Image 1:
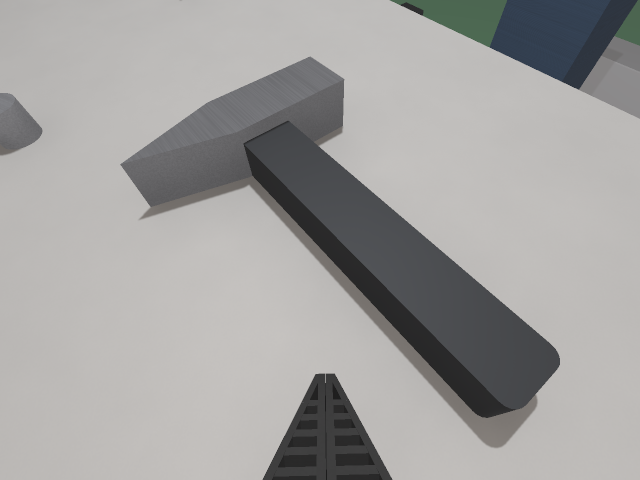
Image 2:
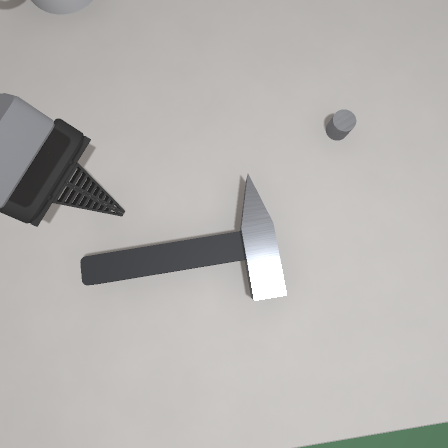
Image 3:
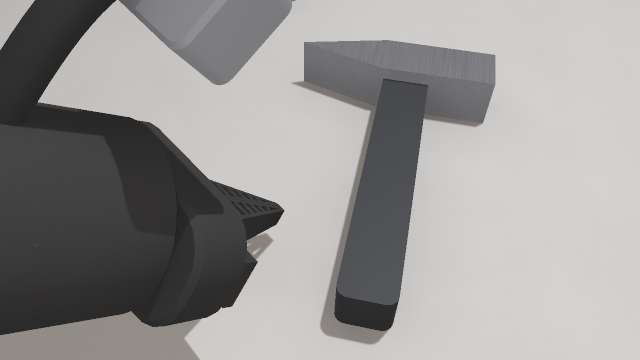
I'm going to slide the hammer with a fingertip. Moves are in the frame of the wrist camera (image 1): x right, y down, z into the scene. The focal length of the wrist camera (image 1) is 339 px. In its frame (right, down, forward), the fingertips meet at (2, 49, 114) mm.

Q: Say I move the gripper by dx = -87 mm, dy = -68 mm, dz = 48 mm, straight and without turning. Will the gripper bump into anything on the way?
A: No
